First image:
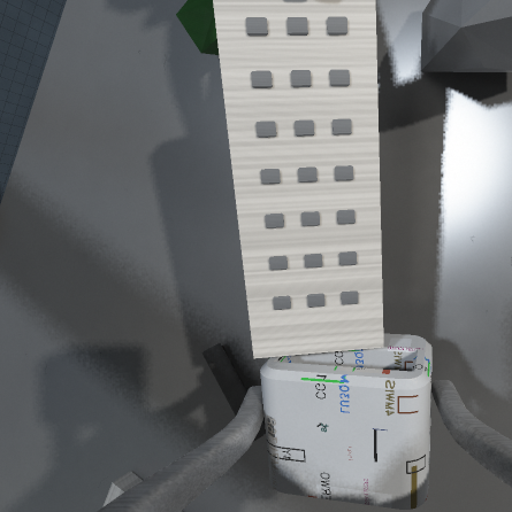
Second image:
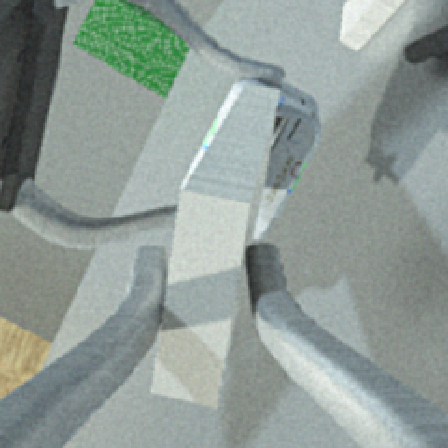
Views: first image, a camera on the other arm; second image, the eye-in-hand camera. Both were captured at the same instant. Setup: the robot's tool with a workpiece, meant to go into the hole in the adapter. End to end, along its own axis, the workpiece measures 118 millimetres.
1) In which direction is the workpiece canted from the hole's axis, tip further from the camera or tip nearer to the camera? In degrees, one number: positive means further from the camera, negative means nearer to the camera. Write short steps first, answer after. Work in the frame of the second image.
If it were straight, the workpiece would be seen about 16° from end-on
It's seen about 15° from end-on
Its back end leans 16 - 15 = 1° nearer to the camera, so its tip points further from the camera
So: 1
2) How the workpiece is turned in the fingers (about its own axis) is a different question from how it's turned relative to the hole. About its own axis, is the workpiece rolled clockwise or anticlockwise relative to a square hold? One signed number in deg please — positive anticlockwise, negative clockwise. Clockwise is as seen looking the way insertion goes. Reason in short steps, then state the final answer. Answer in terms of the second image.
Across its tip, its midline runs from (236, 138) to (271, 144)
Square in the fingers, that would run from (236, 141) to (271, 141)
So it's rolled about 9° clockwise
So: -9
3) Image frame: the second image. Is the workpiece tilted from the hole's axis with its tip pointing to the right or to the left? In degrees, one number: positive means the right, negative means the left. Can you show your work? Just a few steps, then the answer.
Tip at (253, 141)
50 mm back along its center line: (238, 185)
If it were straight, that would be at (240, 188)
The difference has a component of 2.9 px to the left
At about 3.6 px/mm, that's 2.9 / 3.6 = 0.8 mm
Its back end leans asin(0.8 / 50) = 1° that way, so its tip points to the right
So: 1
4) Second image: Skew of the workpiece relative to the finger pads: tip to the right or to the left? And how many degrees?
9° right
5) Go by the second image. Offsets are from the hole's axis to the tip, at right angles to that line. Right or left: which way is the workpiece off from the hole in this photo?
It's off to the right.
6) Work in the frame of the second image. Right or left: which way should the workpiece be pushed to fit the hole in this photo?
It should be pushed to the left.
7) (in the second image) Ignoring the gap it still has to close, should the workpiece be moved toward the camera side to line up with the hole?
No
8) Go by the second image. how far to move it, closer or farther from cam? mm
farther, 9.0 mm
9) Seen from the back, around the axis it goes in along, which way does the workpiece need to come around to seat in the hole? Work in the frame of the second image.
Clockwise
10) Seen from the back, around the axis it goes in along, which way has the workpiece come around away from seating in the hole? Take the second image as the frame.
Counterclockwise
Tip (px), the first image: (319, 344)
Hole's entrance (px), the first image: (347, 355)
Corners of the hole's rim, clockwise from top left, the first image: (293, 342), (414, 349), (411, 369), (277, 360)
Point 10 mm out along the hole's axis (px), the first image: (346, 325)
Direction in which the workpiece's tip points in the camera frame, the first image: [0.04, 0.96, 0.26]
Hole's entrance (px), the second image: (241, 161)
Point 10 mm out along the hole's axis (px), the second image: (239, 169)
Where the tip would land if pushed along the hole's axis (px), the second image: (254, 139)
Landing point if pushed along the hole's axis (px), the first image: (319, 352)
